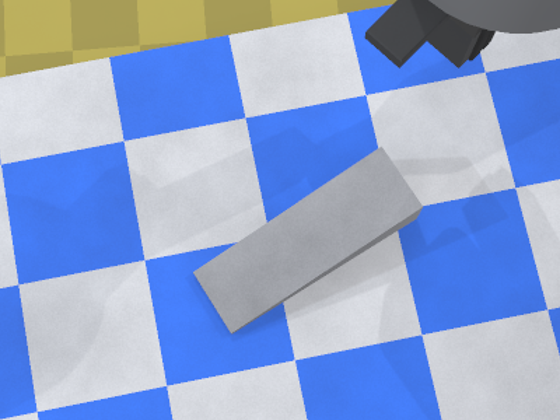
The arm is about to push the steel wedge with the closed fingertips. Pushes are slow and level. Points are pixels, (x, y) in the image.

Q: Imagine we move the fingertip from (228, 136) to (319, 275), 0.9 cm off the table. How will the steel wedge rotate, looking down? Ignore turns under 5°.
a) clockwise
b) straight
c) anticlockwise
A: c
